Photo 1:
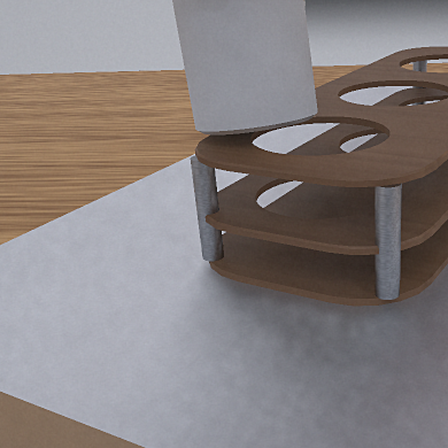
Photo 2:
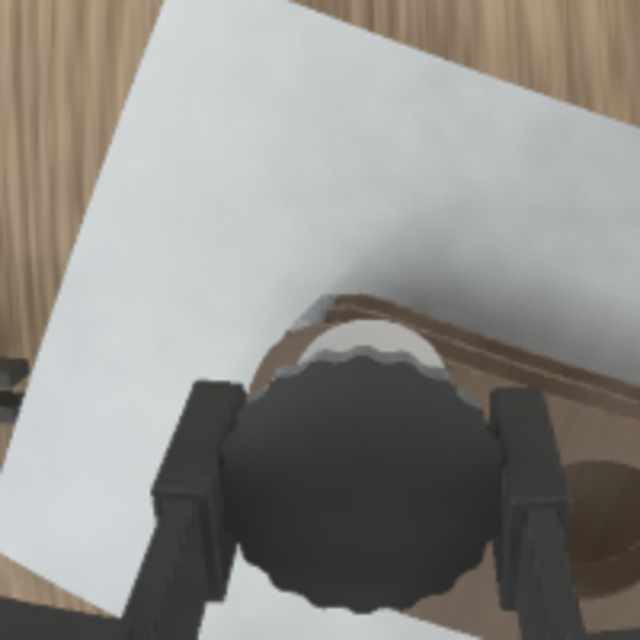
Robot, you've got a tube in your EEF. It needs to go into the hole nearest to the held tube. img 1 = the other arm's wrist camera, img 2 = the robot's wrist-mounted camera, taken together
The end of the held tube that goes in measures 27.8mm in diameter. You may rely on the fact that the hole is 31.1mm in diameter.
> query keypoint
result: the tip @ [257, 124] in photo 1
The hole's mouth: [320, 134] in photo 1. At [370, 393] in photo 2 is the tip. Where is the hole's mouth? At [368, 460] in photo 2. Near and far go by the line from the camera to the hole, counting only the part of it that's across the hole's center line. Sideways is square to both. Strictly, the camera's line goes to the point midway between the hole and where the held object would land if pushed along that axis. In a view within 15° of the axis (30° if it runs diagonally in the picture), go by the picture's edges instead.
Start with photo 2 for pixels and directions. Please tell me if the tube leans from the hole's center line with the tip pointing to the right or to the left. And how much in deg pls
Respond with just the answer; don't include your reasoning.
left, 4 degrees

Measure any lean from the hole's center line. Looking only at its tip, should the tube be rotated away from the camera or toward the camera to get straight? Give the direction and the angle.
Toward the camera, 8°

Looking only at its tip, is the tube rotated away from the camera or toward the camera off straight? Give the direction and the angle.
Away from the camera, 8°

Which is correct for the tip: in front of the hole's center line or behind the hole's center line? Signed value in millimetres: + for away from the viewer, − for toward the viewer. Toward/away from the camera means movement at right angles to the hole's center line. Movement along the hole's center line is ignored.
-13.8

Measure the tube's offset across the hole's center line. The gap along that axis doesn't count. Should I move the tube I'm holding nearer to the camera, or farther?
I should move it farther.
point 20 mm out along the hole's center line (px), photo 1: [316, 41]
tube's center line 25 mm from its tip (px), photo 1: [239, 7]
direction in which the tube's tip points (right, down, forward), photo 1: [0.13, 0.94, 0.33]
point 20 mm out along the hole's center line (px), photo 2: [350, 503]
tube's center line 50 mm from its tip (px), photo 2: [363, 473]
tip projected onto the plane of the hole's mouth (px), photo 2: [372, 389]
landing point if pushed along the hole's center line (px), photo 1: [258, 133]
